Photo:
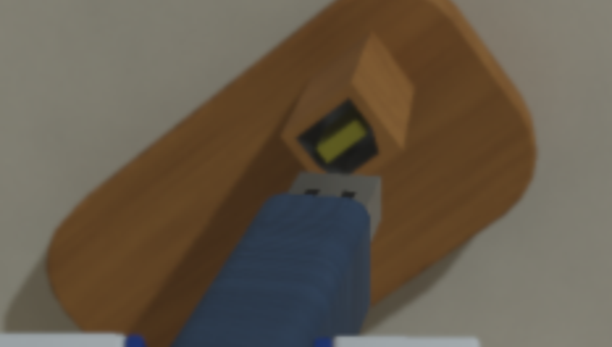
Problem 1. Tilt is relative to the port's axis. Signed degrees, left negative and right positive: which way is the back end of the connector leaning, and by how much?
-5°
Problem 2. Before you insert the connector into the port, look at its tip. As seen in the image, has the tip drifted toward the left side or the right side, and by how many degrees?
The right side, 5 degrees
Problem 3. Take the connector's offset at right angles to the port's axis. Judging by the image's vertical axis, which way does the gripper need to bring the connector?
Down
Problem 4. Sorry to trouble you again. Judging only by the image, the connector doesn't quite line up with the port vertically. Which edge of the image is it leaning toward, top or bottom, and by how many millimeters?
Top, 3.2 mm
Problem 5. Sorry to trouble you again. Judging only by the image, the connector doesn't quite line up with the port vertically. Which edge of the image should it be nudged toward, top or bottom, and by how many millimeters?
Bottom, 3.2 mm
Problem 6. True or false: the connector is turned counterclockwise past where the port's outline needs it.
False
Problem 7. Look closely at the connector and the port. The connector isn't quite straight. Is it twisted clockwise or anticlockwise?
clockwise
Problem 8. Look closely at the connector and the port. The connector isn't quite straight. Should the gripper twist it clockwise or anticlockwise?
anticlockwise
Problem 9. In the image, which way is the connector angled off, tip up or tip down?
Tip up
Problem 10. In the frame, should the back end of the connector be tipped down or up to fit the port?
up
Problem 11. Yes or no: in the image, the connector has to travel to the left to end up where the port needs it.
Yes
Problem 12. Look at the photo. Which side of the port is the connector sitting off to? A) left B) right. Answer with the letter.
B
